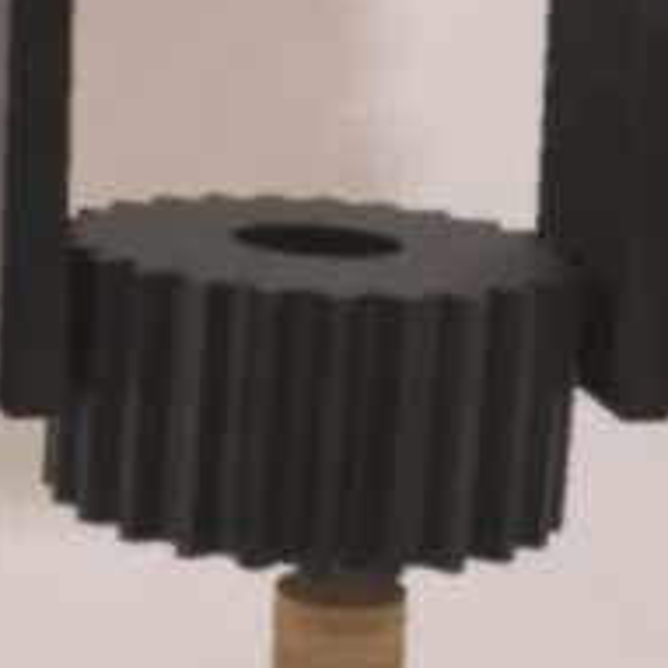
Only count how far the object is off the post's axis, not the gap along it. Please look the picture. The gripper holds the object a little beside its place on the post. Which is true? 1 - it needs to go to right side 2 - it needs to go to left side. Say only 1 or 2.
1

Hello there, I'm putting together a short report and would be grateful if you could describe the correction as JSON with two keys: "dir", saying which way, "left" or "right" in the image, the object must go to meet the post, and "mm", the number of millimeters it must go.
{"dir": "right", "mm": 1.7}

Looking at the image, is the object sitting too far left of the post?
Yes

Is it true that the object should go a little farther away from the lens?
No
